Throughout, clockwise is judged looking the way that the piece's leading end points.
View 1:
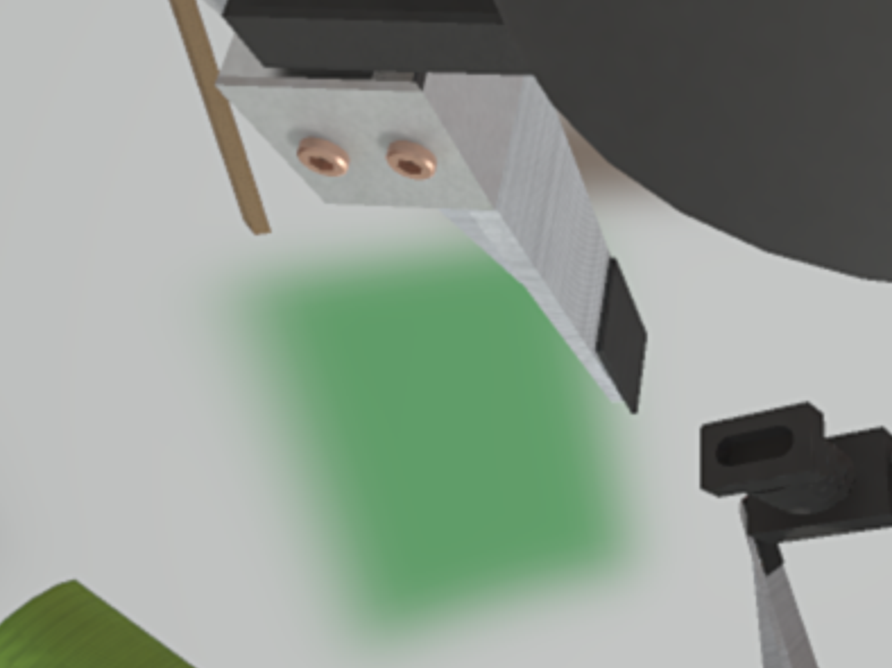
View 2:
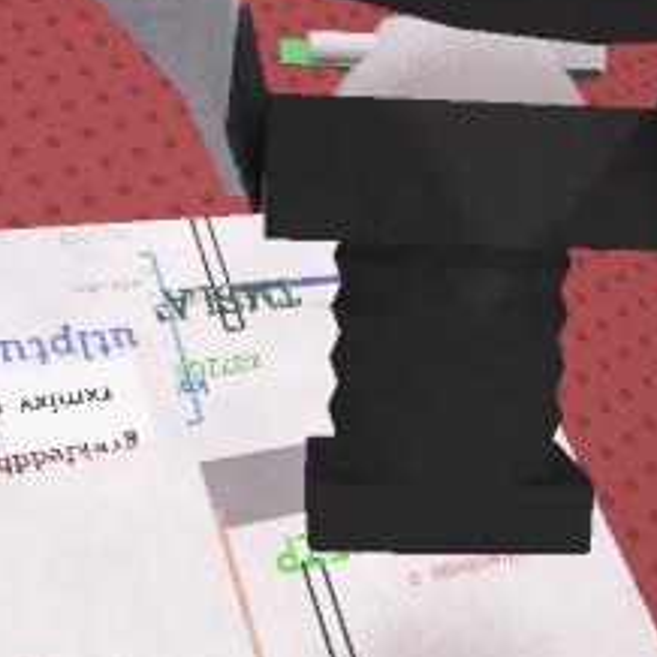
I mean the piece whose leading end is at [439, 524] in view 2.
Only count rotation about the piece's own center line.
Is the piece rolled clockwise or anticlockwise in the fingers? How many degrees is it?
7° anticlockwise
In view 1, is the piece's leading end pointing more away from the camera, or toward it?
toward
